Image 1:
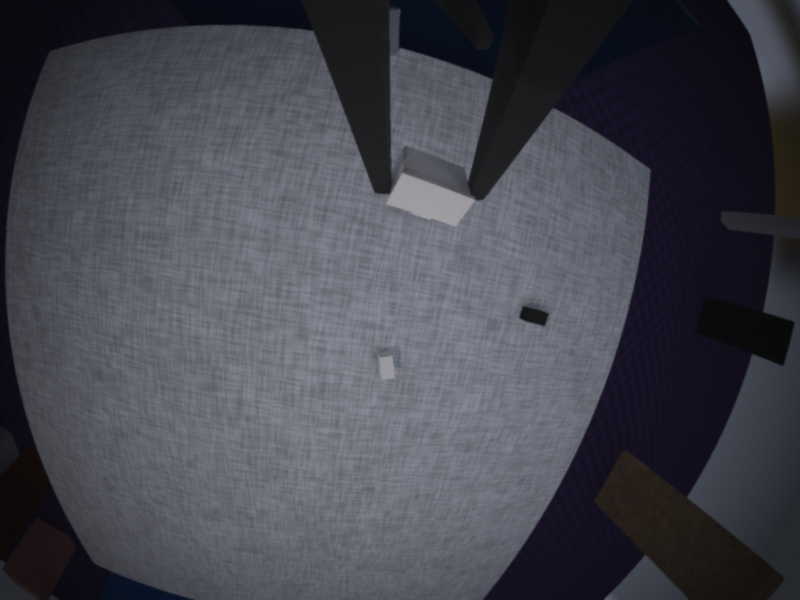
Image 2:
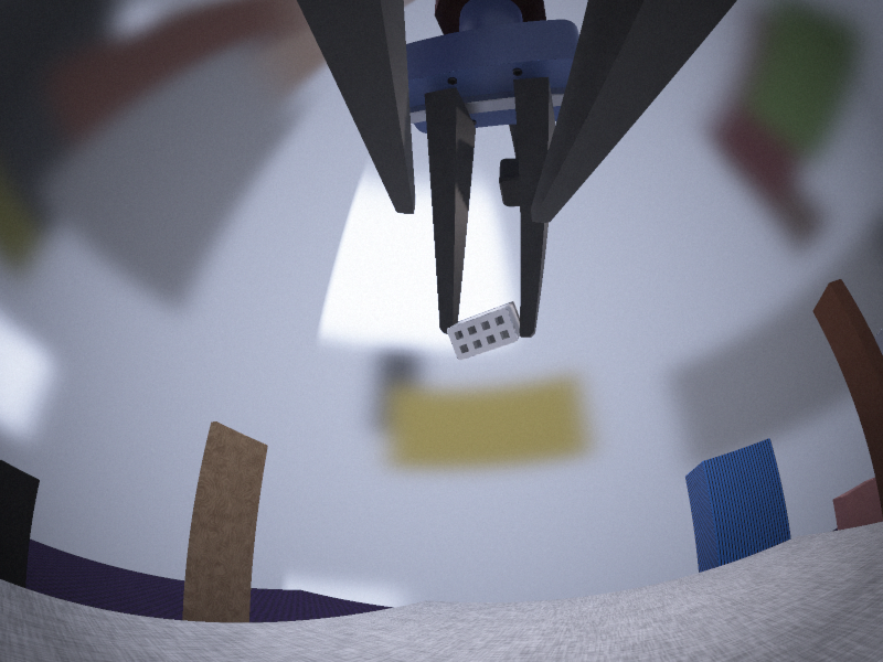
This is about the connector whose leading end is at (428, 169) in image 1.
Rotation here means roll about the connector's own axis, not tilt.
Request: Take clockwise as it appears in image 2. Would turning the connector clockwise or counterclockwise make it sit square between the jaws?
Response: clockwise
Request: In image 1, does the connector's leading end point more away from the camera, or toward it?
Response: away
